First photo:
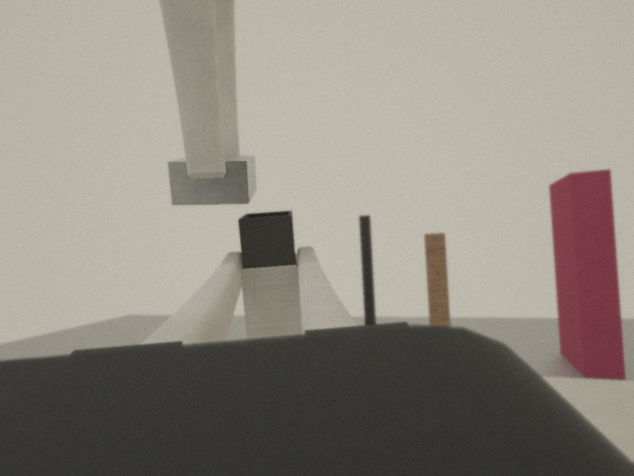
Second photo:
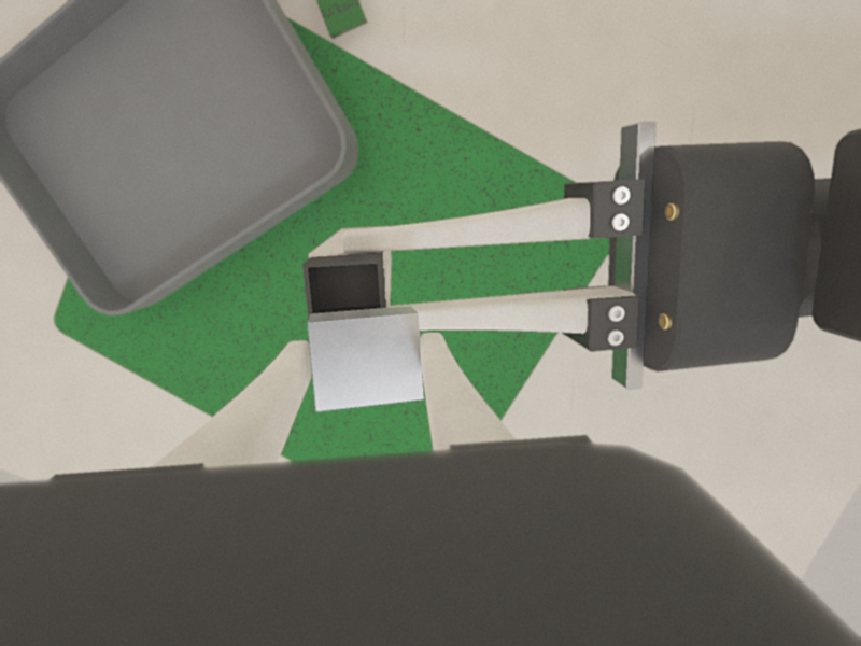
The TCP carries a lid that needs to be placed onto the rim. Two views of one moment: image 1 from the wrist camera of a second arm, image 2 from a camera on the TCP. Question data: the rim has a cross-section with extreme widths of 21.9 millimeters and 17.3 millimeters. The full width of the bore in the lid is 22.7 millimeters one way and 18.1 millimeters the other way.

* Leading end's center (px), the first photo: (218, 197)
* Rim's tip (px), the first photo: (267, 214)
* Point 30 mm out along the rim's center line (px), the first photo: (259, 126)
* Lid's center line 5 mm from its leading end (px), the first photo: (217, 182)
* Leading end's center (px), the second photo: (364, 350)
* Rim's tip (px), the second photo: (344, 292)
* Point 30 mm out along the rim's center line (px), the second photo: (333, 317)
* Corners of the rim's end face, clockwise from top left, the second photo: (302, 263), (381, 259), (385, 319), (308, 324)
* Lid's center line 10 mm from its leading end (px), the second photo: (366, 359)
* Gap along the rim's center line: 0.72 cm
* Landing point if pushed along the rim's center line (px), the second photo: (365, 343)
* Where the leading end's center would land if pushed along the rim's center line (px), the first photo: (221, 218)

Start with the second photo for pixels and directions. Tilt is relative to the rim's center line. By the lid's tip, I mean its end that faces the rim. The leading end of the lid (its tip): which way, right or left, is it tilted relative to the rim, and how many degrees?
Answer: Left, 7°

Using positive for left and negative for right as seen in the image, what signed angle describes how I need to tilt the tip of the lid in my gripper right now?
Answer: -7°

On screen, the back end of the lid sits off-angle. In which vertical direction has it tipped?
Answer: Up

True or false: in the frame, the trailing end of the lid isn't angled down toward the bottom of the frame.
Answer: True

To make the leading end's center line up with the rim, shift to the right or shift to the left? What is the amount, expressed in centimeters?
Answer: 0.54 cm left

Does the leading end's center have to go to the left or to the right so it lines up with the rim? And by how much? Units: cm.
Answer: 0.54 cm left

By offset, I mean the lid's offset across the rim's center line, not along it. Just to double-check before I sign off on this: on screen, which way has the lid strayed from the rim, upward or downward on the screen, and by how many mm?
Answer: Downward, 15.0 mm

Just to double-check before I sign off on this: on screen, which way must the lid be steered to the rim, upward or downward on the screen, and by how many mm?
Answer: Upward, 15.0 mm

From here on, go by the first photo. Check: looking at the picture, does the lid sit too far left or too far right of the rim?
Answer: Too far left

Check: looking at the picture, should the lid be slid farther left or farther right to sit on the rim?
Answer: Farther right
